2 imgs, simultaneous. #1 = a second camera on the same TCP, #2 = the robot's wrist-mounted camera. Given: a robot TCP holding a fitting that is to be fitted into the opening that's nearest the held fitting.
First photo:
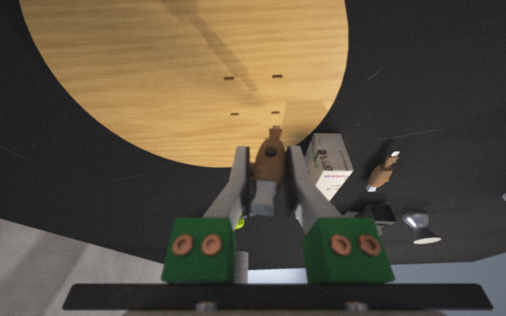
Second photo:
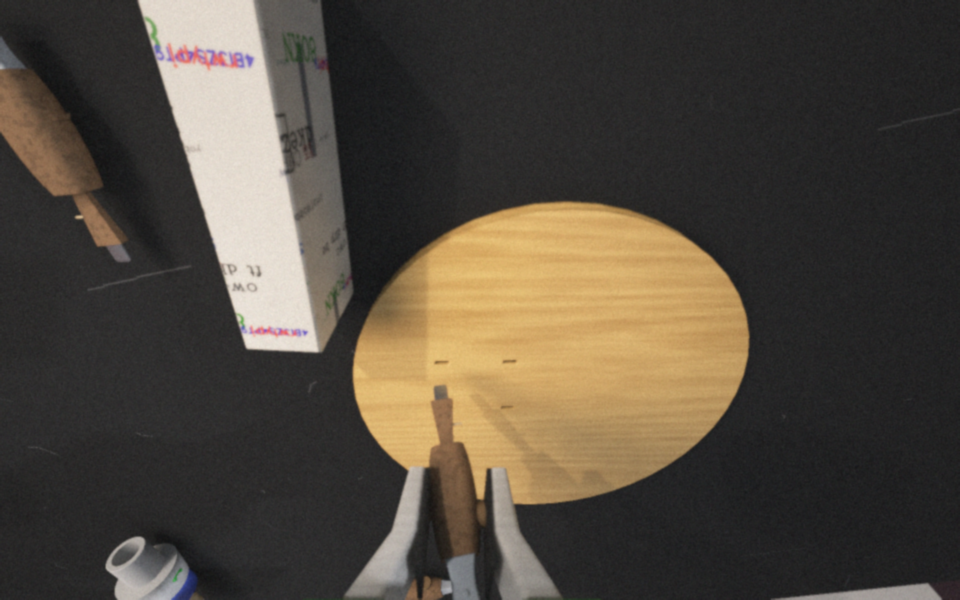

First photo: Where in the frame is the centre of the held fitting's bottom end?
(276, 126)
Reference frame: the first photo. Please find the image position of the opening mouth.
(275, 112)
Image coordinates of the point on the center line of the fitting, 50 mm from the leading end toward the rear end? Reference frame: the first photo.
(266, 185)
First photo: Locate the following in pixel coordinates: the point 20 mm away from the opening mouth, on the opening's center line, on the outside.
(277, 136)
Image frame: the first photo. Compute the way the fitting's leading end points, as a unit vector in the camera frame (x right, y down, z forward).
[0.17, -0.59, 0.79]
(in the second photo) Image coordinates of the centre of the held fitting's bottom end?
(439, 385)
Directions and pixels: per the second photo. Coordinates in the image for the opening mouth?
(442, 363)
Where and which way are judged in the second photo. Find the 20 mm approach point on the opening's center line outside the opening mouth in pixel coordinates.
(437, 403)
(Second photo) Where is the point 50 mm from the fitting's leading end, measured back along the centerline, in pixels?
(460, 554)
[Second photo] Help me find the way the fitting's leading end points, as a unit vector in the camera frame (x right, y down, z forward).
[-0.18, -0.74, 0.65]
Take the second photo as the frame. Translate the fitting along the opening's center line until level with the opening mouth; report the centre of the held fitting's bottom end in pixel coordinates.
(442, 363)
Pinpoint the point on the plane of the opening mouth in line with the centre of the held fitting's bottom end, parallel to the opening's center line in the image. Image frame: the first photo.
(275, 112)
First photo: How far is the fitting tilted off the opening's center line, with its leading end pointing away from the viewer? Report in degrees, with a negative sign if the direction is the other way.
+17.7
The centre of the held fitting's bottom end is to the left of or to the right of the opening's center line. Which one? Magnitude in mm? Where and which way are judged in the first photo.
0.0 mm
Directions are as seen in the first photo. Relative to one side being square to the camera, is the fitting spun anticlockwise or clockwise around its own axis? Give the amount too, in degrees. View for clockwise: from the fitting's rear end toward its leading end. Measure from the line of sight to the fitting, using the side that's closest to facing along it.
Hard to tell from this view: probably between 12.0 degrees clockwise and 28.0 degrees anticlockwise. A closer look or another angle would help.
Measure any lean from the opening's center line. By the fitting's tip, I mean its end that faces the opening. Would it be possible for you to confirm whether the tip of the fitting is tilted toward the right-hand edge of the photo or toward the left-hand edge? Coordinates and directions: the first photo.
It is tilted toward the right-hand edge.
